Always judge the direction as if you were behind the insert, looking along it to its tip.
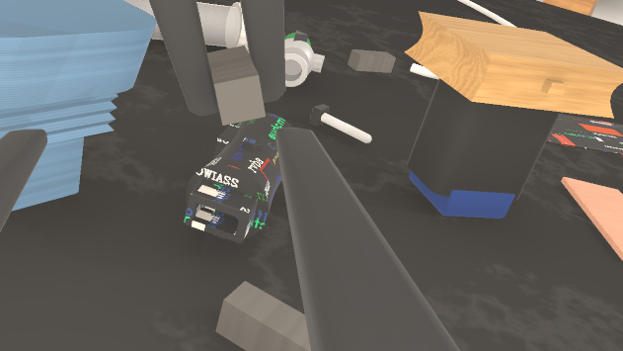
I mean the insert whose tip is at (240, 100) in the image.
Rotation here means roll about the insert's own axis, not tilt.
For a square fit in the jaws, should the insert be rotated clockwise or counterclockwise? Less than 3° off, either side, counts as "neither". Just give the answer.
neither
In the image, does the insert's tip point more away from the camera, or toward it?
toward
